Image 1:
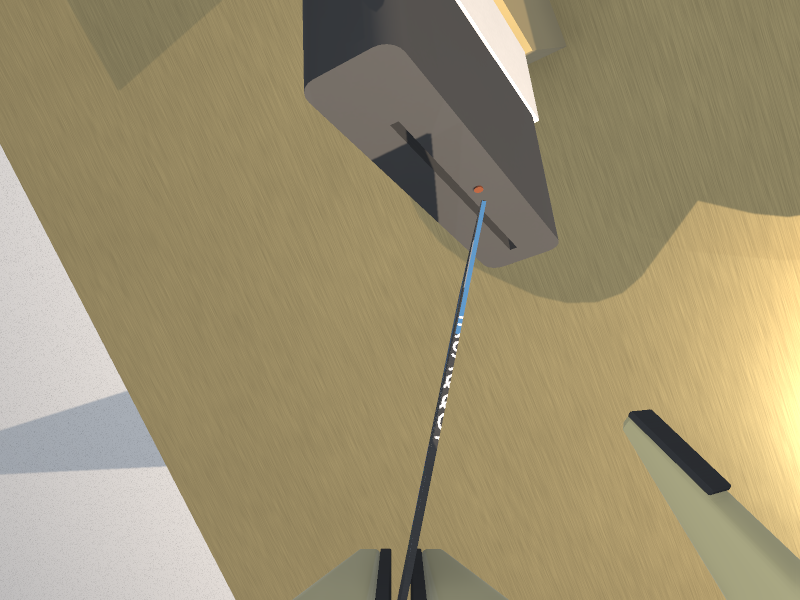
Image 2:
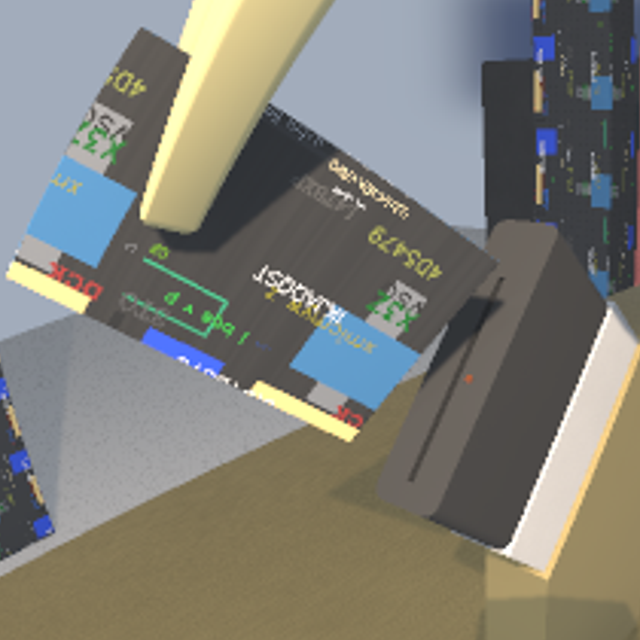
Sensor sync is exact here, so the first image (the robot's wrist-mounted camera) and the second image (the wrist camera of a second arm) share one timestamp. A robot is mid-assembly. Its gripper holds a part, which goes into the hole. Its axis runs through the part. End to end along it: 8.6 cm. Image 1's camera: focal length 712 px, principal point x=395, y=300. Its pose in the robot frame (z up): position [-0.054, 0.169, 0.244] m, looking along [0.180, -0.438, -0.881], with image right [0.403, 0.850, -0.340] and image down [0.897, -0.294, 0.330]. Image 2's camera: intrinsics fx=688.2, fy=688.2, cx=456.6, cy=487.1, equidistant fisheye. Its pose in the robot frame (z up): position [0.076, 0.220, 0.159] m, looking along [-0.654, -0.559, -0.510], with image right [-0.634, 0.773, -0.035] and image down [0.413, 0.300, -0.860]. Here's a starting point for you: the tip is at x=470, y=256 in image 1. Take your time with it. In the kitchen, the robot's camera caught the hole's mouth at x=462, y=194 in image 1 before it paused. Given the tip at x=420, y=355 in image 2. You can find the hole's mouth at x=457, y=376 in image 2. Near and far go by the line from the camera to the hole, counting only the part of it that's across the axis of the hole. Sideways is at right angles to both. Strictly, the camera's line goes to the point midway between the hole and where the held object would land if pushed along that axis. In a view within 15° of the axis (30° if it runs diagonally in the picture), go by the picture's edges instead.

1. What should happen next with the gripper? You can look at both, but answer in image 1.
Tilt the part's tail end 18° to the right and 8° toward the viewer, pivoting on its tip. Twist it 31° anticlockwise, as seen from its tail end. Shift the part 2 mm toward the viewer. Then push it straight in.
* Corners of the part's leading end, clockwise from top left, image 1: x=480, y=202, x=485, y=203, x=462, y=294, x=459, y=293
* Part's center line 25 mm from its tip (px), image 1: x=446, y=374
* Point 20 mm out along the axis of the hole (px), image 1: x=474, y=277
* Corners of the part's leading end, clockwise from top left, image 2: x=494, y=266, x=495, y=268, x=353, y=438, x=352, y=436
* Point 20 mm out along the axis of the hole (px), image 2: x=411, y=339
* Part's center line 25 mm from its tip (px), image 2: x=328, y=301
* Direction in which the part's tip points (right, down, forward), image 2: [0.72, 0.35, 0.59]
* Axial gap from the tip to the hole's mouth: 14 mm
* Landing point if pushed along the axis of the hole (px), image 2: x=452, y=380
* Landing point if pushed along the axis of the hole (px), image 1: x=462, y=199
